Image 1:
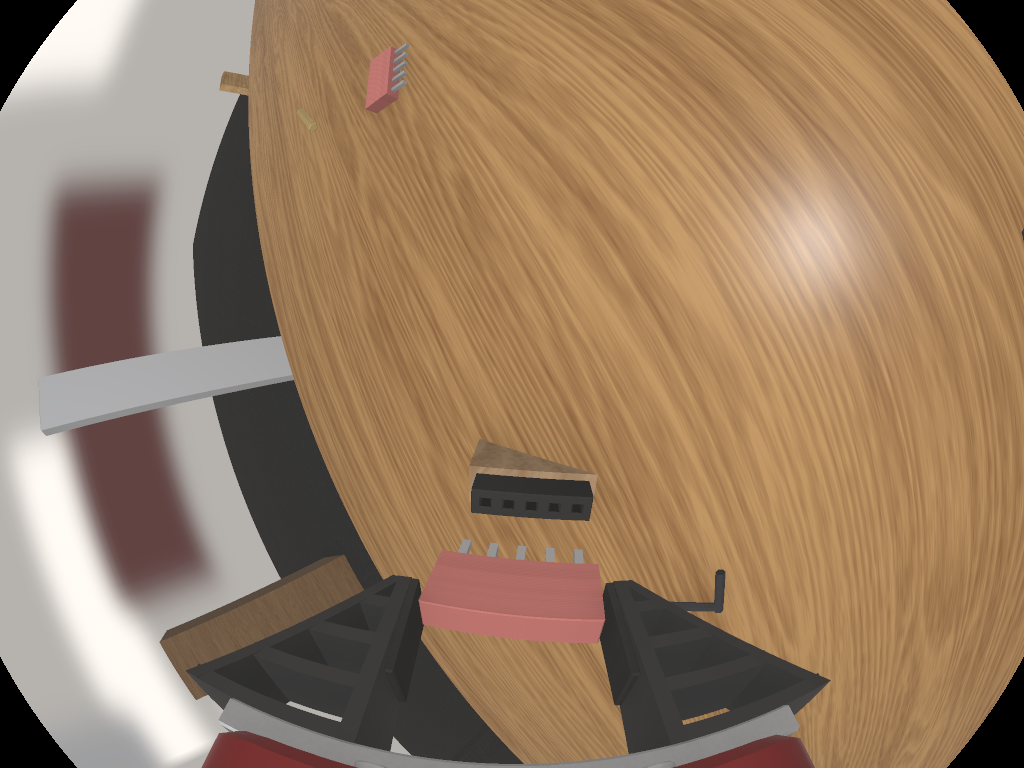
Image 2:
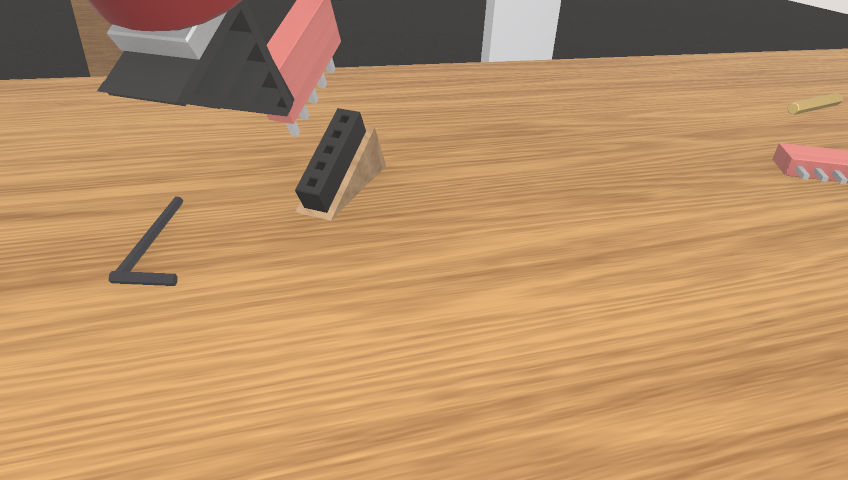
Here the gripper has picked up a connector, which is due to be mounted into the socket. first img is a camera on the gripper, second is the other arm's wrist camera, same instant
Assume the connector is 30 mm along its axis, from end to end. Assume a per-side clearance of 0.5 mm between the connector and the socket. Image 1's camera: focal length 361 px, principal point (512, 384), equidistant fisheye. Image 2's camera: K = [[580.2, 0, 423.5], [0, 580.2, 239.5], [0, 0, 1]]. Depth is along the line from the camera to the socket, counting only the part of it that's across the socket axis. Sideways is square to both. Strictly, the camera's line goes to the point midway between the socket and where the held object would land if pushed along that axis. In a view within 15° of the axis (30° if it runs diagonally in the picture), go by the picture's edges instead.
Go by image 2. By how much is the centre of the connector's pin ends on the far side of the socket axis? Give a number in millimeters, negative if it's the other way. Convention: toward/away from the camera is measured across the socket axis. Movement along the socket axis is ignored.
1.4
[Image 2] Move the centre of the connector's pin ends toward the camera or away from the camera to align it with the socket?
toward
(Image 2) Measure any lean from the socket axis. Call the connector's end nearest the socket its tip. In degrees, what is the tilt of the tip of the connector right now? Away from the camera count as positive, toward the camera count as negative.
-2°
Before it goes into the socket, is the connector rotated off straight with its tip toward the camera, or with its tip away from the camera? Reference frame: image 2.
It's rotated with its tip toward the camera.
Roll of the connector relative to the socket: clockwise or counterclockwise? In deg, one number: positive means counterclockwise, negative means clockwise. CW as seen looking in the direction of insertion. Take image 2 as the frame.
1
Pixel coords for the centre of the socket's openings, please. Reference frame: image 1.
(531, 506)
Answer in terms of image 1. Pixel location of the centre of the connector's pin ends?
(522, 548)
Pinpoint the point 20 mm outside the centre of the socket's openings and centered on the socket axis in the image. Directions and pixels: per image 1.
(530, 542)
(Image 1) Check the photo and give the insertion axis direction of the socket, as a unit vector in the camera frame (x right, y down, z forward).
[0.07, -0.23, 0.97]
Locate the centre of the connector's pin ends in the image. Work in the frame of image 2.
(314, 101)
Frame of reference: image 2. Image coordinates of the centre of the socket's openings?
(328, 149)
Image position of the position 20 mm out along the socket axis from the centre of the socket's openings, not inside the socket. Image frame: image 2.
(313, 113)
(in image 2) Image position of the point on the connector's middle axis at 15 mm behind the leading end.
(302, 67)
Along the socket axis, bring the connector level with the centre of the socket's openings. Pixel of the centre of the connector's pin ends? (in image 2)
(331, 144)
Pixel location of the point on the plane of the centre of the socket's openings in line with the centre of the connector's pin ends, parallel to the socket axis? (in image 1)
(525, 505)
